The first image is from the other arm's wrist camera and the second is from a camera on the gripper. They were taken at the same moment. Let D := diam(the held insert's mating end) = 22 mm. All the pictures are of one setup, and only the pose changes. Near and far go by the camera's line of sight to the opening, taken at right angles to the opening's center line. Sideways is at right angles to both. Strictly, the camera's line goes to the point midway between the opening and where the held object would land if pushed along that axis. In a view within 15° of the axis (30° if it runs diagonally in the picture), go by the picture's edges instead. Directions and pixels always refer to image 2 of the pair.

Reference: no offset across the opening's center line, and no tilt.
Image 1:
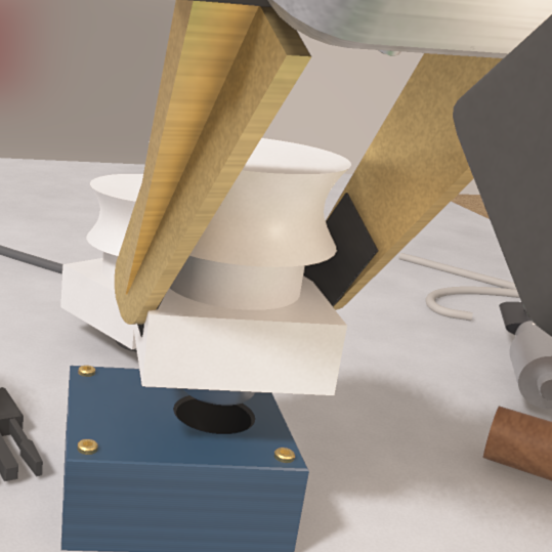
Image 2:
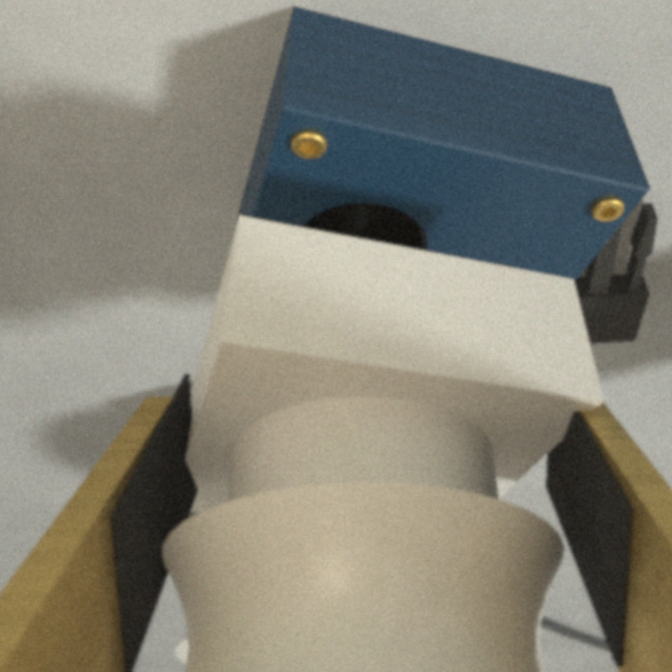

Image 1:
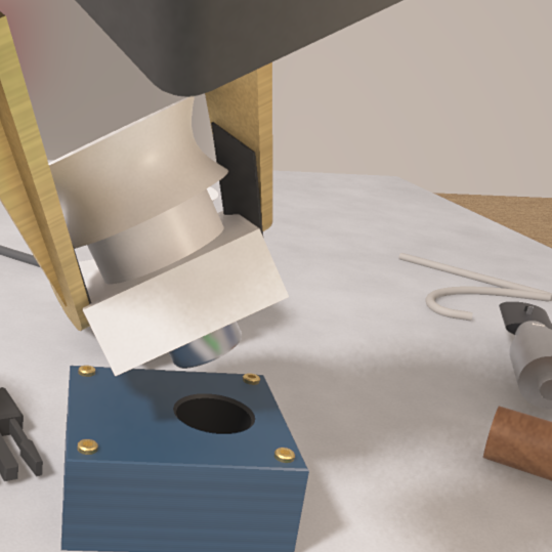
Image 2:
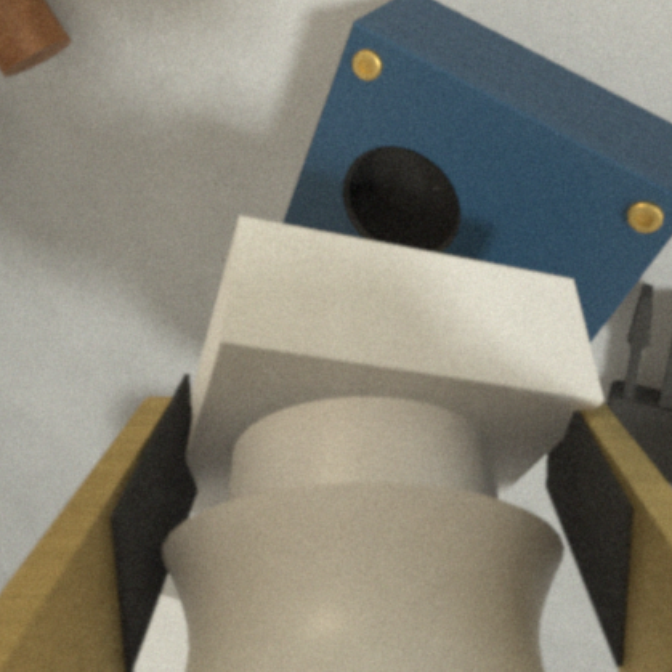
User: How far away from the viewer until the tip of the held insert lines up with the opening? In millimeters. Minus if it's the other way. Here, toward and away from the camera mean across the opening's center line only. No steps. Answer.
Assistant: -6.4
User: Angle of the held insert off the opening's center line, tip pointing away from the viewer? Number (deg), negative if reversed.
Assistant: -3
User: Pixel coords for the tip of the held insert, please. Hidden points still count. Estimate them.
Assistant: x=362, y=284
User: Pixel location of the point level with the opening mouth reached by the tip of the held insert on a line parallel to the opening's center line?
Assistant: x=398, y=238
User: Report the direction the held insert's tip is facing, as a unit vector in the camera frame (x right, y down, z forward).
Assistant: [-0.01, -0.72, 0.70]
